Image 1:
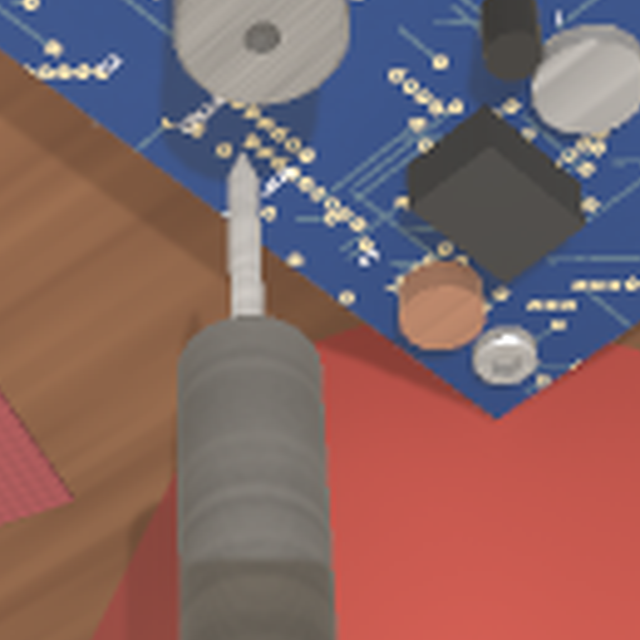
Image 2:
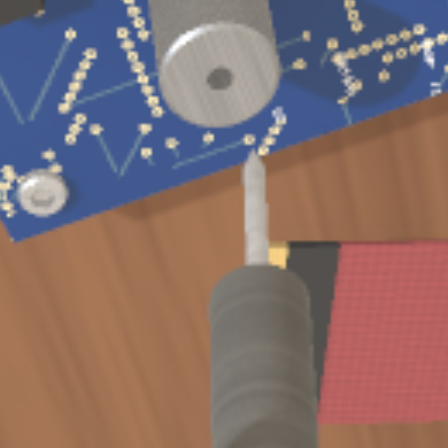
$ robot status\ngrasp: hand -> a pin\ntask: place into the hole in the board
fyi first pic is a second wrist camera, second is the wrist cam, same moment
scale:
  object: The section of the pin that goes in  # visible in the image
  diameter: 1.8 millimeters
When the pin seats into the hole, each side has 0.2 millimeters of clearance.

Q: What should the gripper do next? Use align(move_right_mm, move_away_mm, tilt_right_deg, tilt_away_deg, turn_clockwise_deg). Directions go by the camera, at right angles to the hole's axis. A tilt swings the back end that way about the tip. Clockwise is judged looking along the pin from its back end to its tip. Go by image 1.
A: align(1.5, -3.1, 0, 5, 0)
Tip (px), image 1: (242, 154)
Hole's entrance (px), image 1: (262, 38)
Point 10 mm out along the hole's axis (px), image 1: (266, 148)
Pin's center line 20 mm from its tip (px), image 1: (249, 367)
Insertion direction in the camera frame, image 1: [-0.01, -0.83, 0.56]
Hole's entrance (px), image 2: (220, 79)
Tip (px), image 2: (253, 150)
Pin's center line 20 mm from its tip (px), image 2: (259, 299)
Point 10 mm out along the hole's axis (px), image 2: (231, 150)
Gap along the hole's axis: 6.9 mm
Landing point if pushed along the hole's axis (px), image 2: (244, 102)
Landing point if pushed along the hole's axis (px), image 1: (239, 80)
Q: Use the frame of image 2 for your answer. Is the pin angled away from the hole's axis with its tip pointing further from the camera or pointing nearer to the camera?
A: Further
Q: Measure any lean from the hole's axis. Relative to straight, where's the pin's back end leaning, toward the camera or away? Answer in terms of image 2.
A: It's leaning toward the camera.
